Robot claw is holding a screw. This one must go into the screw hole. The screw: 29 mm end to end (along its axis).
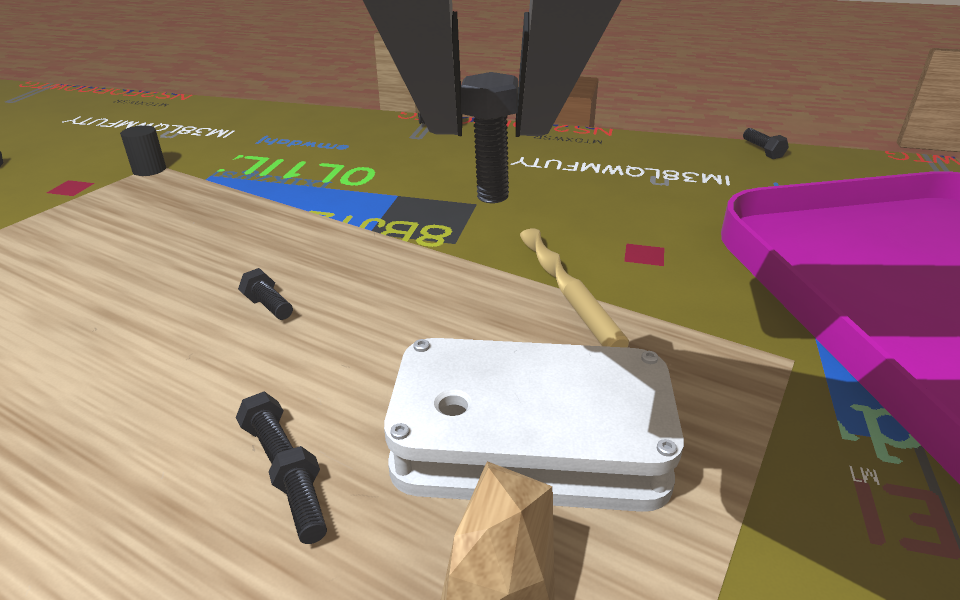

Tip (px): [493, 196]
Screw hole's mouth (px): [453, 402]
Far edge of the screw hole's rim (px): [453, 392]
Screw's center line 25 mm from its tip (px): [489, 95]
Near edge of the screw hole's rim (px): [452, 412]
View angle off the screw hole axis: 46.9°
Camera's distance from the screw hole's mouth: 21.0 cm
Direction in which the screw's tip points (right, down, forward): [0.04, 0.82, 0.57]
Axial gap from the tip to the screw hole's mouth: 0.0696 m
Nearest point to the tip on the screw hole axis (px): [446, 195]
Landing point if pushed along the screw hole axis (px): [491, 404]
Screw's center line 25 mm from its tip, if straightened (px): [494, 95]
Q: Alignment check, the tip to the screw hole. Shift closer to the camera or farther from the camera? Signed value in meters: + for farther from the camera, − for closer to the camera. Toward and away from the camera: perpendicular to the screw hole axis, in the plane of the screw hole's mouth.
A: 0.0012
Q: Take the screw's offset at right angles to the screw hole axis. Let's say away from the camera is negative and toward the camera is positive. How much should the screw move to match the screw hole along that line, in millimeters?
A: -1.2 mm
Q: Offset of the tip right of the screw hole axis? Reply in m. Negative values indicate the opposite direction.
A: 0.0116
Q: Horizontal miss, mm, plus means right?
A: 11.6 mm
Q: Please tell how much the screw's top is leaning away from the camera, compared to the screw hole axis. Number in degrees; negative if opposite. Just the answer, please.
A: 0.1
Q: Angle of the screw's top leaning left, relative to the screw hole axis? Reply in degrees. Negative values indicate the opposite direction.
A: 2.3
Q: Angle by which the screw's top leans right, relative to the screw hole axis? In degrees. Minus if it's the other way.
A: -2.3
